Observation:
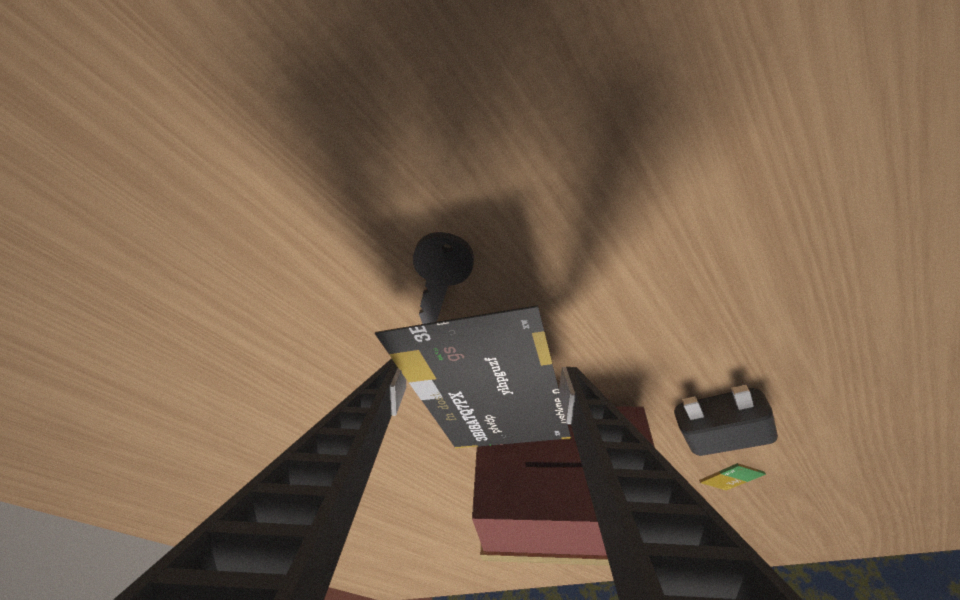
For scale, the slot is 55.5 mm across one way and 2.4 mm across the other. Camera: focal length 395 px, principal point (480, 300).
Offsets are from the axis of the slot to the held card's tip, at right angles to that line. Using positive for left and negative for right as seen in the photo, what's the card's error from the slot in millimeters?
+34.1 mm

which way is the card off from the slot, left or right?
left

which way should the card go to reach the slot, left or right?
right

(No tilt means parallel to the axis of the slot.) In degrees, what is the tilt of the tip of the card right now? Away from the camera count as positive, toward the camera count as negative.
+1.9°

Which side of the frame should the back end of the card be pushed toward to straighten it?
Right

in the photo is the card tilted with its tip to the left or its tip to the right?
right

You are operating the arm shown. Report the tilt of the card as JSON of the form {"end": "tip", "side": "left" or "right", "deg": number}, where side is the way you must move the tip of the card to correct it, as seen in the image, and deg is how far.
{"end": "tip", "side": "left", "deg": 9.1}
